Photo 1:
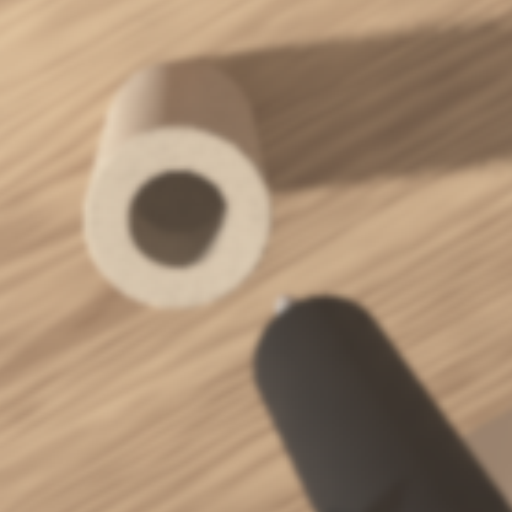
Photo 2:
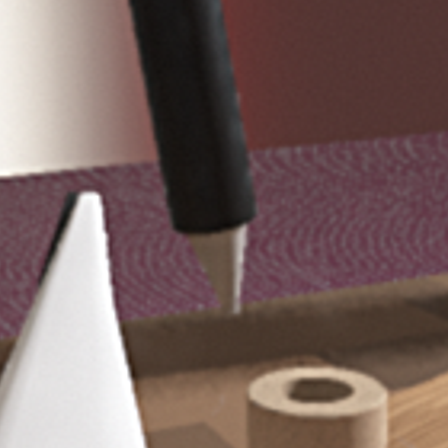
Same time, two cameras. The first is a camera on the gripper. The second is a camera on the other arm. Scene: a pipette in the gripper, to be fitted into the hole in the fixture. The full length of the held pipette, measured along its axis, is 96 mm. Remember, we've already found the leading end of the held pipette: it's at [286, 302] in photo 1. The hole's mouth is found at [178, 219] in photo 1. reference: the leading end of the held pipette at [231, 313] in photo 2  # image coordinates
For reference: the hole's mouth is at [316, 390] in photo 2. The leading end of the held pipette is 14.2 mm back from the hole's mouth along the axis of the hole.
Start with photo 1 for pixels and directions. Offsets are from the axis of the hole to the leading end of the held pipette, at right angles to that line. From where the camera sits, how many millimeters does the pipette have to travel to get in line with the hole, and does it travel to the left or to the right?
13.3 mm, to the left
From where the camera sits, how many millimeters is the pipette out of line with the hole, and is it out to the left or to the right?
13.3 mm, to the right
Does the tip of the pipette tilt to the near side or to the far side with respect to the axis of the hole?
Near side
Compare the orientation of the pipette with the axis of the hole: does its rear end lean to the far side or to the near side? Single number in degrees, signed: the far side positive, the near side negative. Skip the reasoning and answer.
2.9
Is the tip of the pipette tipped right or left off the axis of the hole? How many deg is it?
Left, 8.3 deg
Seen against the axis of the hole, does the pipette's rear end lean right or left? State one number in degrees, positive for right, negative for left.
8.3
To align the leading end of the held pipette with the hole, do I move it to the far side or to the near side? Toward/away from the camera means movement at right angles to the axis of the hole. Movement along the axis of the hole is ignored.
Near side
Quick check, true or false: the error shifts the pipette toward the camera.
False
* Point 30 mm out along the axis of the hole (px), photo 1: [176, 290]
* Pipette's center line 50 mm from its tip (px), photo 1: [397, 492]
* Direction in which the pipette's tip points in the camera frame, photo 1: [-0.23, -0.18, 0.96]
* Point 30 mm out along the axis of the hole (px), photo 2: [314, 233]
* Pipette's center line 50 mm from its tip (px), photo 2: [183, 50]
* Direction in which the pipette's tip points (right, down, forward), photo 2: [0.18, 0.96, 0.19]
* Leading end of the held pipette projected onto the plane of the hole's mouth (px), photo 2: [232, 384]
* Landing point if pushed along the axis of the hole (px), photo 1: [279, 268]
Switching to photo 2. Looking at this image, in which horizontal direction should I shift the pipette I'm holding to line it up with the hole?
To the right.
